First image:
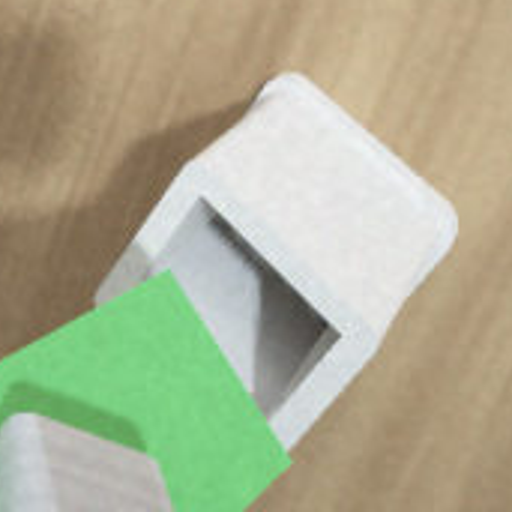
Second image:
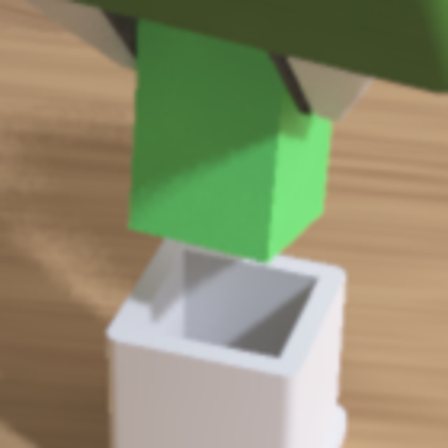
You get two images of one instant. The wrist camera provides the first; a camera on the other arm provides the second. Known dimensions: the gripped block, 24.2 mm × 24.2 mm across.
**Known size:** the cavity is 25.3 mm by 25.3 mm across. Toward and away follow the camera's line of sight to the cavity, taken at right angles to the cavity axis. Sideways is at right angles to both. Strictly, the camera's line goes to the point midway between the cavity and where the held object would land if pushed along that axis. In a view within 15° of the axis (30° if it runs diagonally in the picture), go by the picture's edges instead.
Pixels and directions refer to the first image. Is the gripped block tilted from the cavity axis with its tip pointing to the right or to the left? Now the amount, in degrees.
Right, 10°
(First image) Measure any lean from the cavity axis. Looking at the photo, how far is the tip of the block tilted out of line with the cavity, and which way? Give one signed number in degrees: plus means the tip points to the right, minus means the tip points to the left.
10°
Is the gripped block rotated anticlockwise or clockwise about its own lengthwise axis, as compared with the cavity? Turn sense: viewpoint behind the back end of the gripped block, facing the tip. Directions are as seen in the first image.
Clockwise
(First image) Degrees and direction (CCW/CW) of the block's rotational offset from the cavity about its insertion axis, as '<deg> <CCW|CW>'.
7 CW
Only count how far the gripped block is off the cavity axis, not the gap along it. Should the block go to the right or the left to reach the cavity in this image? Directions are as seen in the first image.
The left
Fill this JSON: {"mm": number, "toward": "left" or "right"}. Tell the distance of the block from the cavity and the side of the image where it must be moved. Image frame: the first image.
{"mm": 2.3, "toward": "left"}
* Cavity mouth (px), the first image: (223, 319)
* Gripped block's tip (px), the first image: (173, 408)
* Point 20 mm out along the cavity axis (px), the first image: (153, 402)
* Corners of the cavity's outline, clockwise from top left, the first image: (200, 194), (342, 335), (246, 447), (120, 306)
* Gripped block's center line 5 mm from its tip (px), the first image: (148, 427)
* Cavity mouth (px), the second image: (230, 302)
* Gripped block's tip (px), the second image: (227, 221)
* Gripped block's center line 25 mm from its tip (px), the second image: (239, 77)
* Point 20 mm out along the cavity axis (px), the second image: (232, 204)
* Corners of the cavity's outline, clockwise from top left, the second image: (183, 249), (320, 277), (279, 359), (134, 328)
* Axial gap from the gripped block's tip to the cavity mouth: 18.1 mm
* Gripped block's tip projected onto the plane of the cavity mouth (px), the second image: (226, 309)
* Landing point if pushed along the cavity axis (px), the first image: (235, 332)
